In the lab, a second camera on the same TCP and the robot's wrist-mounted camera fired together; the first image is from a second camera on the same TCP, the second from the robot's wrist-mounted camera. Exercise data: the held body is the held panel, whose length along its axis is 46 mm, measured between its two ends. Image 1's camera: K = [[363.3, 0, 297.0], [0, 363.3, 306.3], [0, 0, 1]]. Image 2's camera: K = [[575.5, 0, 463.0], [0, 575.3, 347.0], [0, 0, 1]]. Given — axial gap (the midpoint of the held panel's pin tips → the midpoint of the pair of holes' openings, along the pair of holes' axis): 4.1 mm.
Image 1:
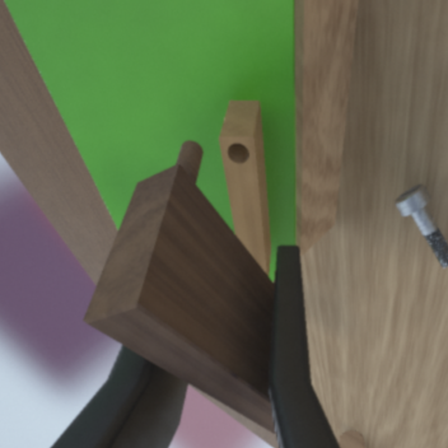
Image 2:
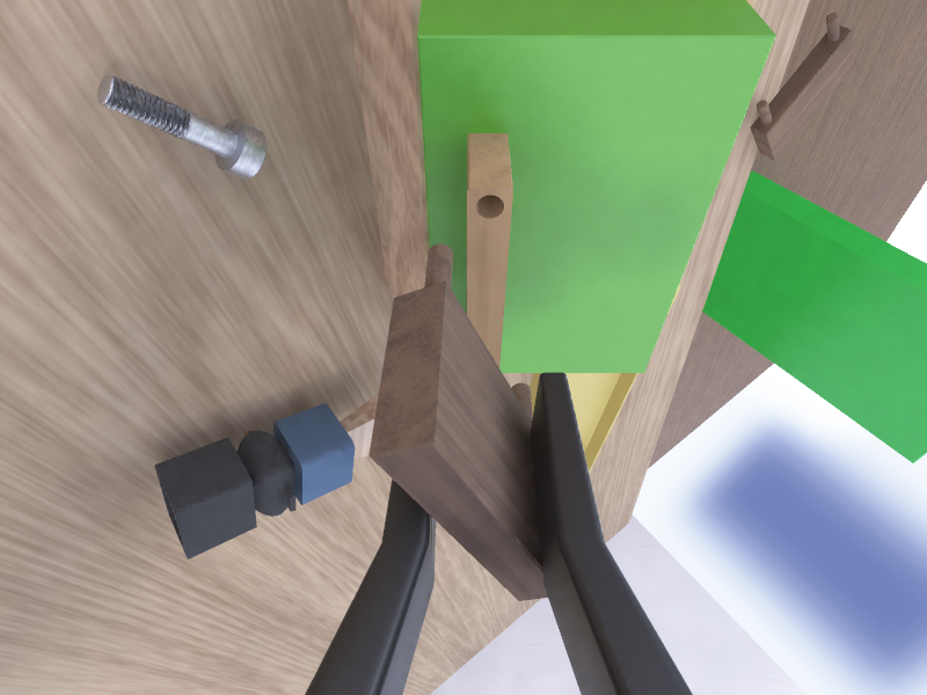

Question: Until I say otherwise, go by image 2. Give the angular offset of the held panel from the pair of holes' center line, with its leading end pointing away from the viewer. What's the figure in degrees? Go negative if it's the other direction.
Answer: 2

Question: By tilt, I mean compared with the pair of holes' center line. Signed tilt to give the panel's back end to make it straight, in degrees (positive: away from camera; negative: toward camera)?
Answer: +2°

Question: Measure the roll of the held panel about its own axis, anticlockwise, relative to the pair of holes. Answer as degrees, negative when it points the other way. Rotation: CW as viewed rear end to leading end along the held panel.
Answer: 24

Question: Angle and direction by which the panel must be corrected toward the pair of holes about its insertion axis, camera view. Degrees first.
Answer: 24° clockwise

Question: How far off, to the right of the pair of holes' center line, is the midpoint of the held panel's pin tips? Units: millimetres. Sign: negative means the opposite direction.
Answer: -0.4

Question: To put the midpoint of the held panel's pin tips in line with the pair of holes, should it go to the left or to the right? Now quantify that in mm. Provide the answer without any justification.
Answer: 0.4 mm right

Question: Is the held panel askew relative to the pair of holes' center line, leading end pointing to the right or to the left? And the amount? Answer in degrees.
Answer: 1° right

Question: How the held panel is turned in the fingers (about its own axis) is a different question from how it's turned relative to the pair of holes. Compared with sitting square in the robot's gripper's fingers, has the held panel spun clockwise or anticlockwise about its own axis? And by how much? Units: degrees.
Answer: 24° anticlockwise

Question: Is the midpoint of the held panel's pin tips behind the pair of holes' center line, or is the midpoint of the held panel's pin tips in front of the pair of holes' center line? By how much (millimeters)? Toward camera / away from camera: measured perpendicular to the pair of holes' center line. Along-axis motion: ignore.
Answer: 5.6 mm behind

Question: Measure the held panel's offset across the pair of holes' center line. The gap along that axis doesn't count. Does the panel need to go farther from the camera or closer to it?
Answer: Closer to the camera, by 5.6 mm.
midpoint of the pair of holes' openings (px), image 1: [248, 227]
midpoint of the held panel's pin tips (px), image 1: [244, 220]
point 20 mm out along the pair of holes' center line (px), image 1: [240, 282]
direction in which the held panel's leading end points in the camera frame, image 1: [-0.02, -0.81, 0.58]
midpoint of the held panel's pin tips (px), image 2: [485, 327]
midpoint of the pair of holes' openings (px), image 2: [486, 294]
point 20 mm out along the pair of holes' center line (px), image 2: [489, 371]
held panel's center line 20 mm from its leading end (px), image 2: [485, 405]
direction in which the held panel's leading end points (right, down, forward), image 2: [0.03, -0.74, 0.68]
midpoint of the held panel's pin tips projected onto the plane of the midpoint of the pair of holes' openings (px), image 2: [485, 313]
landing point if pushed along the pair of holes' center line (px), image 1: [246, 210]
